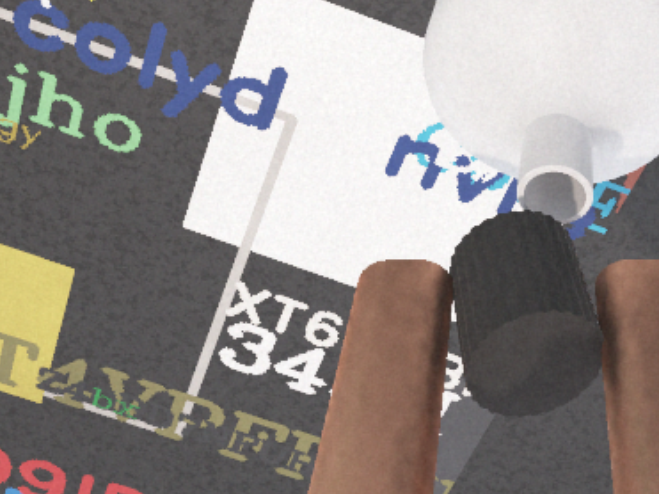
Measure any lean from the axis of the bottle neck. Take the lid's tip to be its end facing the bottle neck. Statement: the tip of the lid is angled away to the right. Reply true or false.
false
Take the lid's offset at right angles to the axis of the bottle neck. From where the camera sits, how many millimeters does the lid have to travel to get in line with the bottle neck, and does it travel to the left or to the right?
6 mm, to the right
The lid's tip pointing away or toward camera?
away
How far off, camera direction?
8 mm too far from the camera.
